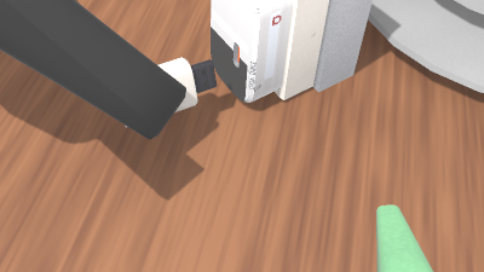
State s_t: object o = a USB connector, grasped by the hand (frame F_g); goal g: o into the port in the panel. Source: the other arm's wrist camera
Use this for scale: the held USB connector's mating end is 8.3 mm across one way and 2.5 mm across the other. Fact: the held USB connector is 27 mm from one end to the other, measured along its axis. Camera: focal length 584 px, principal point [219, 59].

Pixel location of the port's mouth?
[236, 55]
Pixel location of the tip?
[213, 73]
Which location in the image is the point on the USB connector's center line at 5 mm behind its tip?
[197, 78]
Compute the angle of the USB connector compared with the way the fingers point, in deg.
53°
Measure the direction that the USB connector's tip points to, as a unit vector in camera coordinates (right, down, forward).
[0.90, -0.29, 0.33]
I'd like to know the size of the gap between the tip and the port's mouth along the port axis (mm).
7.2 mm
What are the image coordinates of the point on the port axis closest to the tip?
[213, 64]
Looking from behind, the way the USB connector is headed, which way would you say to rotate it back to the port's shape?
Clockwise.
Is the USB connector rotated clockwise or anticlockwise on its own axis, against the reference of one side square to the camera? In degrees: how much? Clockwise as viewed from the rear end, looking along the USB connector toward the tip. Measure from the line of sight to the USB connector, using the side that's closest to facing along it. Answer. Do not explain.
Clockwise, 25°
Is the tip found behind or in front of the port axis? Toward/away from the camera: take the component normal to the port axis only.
Behind
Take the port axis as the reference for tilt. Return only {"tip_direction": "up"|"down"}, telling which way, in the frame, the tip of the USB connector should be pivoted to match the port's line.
{"tip_direction": "up"}
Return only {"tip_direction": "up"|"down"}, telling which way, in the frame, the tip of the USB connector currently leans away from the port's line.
{"tip_direction": "down"}
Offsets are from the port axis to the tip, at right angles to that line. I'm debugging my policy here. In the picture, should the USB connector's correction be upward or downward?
Upward
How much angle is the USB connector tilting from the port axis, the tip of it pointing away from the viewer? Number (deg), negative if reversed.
-3
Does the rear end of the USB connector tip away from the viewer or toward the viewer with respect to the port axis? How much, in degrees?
Away, 3°
